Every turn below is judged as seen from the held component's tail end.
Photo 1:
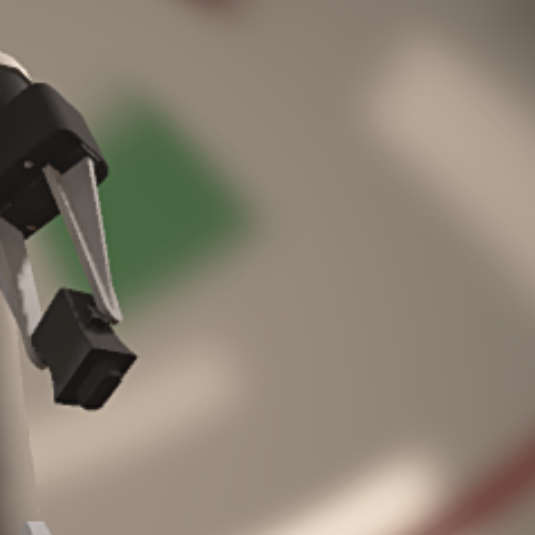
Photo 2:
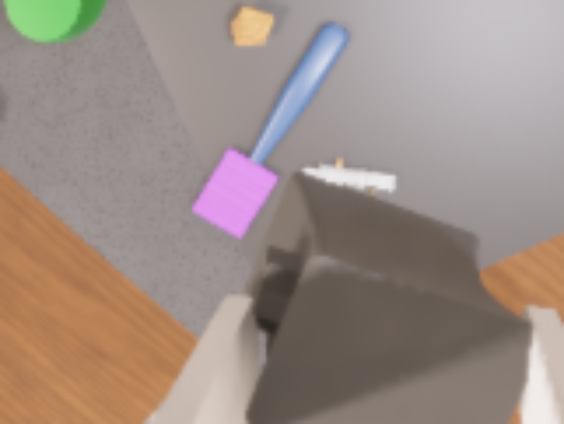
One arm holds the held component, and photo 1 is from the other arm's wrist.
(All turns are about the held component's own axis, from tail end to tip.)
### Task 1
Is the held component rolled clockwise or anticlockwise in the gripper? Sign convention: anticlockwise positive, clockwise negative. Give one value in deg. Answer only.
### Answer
-21.0
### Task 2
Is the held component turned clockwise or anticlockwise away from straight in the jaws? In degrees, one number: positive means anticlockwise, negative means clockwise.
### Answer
-21.0
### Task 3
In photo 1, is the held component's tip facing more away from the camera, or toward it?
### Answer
Toward
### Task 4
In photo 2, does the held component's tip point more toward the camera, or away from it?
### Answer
Away
